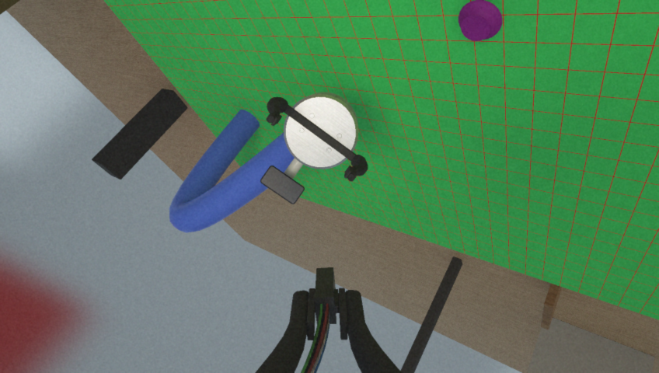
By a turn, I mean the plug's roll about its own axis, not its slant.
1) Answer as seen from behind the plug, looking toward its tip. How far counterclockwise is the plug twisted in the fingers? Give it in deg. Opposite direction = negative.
4.5
